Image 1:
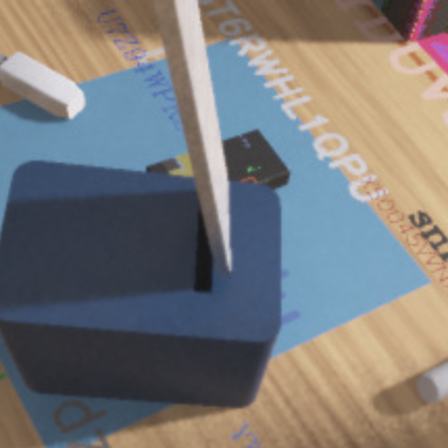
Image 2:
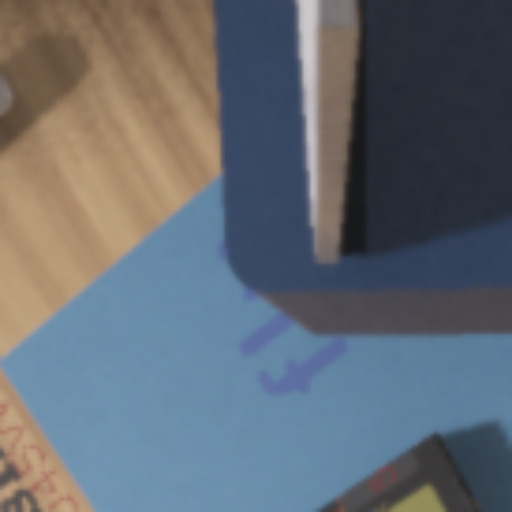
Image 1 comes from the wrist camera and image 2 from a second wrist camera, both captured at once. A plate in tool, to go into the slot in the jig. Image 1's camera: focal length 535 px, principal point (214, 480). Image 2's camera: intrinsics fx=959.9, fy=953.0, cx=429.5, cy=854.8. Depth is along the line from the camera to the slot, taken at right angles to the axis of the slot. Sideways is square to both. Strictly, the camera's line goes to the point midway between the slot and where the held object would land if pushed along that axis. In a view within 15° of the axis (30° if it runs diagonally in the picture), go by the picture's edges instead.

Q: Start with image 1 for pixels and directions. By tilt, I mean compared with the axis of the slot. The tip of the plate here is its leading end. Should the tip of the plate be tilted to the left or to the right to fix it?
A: The tip should be tilted to the left.
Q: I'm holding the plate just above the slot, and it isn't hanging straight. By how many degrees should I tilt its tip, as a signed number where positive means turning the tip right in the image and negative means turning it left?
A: -15°
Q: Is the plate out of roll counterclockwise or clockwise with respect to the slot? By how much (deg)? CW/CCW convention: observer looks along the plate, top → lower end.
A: counterclockwise, 3 deg
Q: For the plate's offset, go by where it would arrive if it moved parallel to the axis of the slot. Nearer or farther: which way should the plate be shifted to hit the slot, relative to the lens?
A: Nearer
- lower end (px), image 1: (222, 226)
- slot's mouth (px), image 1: (205, 240)
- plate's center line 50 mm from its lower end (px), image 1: (181, 17)
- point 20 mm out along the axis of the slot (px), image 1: (211, 178)
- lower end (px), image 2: (318, 137)
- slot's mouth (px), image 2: (350, 125)
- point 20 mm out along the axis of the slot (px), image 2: (317, 66)
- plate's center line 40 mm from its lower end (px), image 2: (319, 10)
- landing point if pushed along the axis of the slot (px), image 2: (323, 145)
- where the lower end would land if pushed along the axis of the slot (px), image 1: (221, 234)
